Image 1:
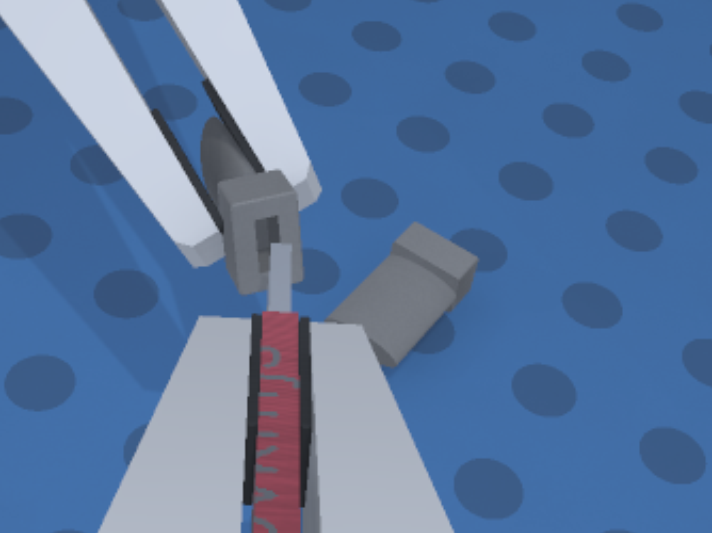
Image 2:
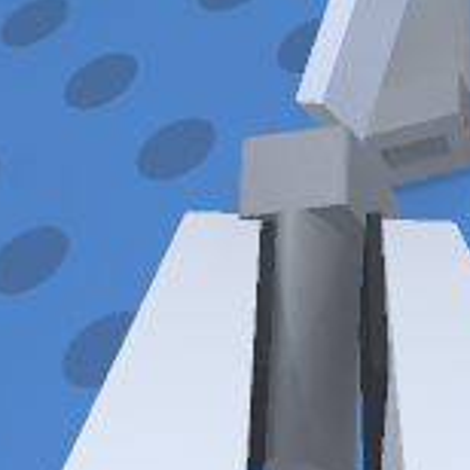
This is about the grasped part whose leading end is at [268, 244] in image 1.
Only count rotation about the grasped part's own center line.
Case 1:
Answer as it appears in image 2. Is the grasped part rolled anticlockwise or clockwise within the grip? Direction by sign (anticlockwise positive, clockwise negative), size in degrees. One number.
21
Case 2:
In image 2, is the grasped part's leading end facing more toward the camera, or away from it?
away
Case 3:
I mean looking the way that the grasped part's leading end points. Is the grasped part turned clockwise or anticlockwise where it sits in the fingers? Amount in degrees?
21° anticlockwise
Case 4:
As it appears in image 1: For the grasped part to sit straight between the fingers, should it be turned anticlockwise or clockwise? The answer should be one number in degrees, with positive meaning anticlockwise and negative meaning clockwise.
21
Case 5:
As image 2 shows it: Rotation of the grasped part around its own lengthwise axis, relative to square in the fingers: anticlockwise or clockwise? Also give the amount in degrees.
21° anticlockwise
